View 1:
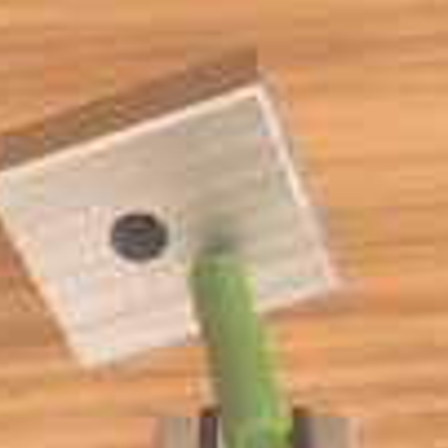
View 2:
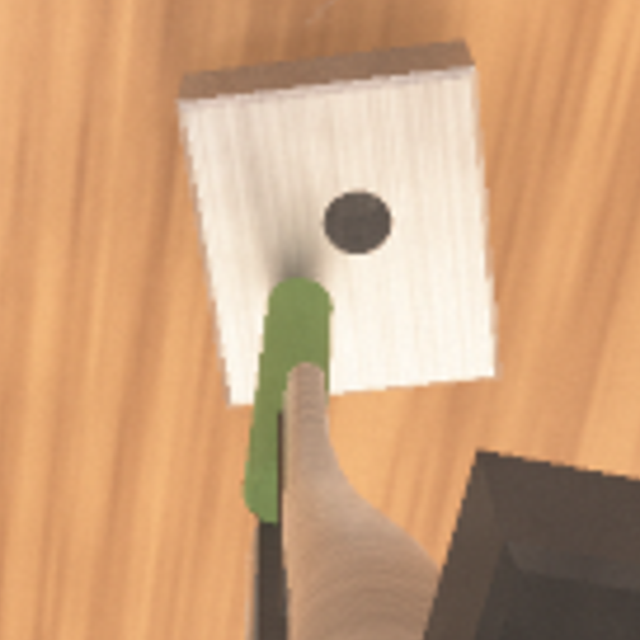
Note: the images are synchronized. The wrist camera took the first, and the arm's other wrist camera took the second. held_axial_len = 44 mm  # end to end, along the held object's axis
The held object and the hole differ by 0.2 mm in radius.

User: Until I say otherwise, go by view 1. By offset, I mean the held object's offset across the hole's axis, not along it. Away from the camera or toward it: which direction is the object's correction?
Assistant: Toward the camera.

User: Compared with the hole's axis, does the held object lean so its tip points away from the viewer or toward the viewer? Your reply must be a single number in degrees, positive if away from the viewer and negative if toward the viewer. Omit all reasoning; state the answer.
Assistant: -1

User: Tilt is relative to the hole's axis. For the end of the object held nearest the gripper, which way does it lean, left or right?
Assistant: right

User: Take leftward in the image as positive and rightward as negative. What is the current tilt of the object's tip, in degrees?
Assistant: 6°
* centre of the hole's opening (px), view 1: (138, 237)
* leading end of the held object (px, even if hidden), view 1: (216, 274)
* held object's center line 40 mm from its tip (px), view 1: (255, 430)
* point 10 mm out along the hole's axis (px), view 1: (137, 270)
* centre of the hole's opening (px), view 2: (357, 223)
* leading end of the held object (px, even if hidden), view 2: (299, 303)
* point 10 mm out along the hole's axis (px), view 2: (360, 250)
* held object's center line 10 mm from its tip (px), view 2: (296, 340)
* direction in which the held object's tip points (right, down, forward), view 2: [0.05, -0.48, 0.88]
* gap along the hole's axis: 3.1 mm
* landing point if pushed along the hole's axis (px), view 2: (299, 293)
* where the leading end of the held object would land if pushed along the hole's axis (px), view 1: (215, 264)

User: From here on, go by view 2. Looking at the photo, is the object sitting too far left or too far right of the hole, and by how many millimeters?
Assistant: Too far left, 8.7 mm

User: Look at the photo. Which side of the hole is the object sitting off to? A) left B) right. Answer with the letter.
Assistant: A
